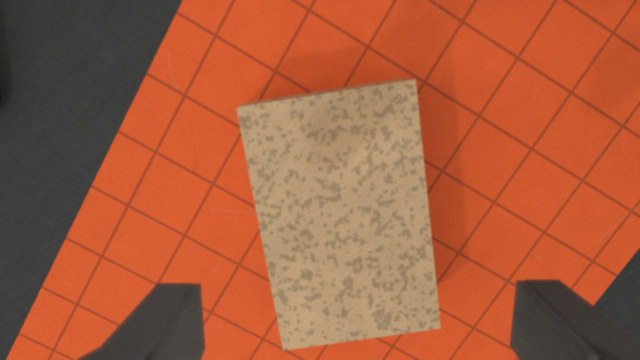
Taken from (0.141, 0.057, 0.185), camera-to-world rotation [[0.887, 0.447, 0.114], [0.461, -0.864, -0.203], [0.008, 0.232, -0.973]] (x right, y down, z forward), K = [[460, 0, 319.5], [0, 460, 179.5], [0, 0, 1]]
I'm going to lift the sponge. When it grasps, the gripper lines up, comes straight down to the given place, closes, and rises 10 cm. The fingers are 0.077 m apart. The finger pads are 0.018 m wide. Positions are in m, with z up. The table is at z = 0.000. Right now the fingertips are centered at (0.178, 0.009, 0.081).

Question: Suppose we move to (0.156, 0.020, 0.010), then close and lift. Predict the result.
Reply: A finger hits the sponge on the way in.
